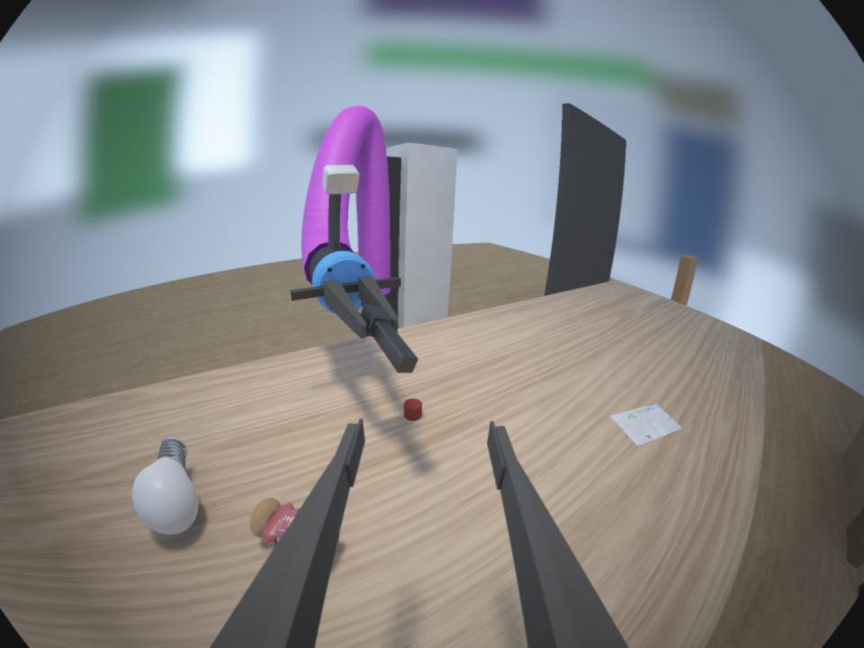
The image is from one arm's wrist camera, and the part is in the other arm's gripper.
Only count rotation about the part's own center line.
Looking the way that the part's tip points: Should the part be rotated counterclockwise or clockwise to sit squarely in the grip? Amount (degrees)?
17 degrees clockwise

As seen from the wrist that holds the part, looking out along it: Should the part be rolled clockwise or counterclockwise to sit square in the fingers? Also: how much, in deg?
17 degrees clockwise

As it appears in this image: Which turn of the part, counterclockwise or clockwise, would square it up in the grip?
counterclockwise
